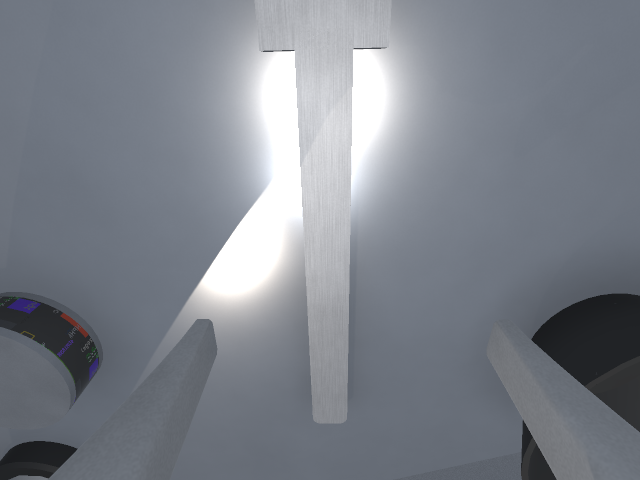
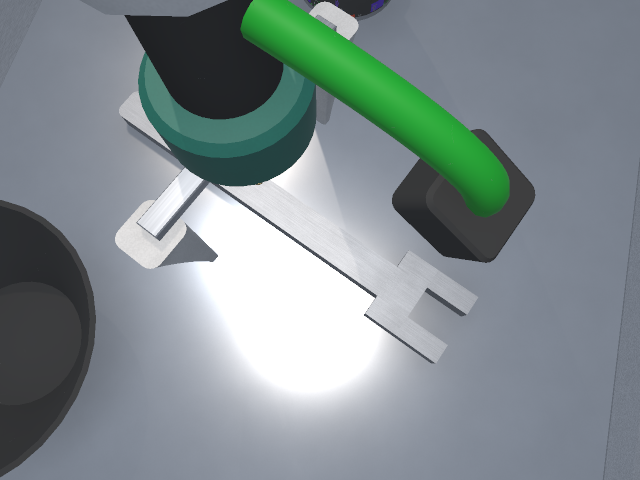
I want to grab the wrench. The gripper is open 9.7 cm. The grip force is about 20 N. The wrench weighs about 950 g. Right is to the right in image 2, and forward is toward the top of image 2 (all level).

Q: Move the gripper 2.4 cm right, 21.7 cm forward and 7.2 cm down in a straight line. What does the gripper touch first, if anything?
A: The can
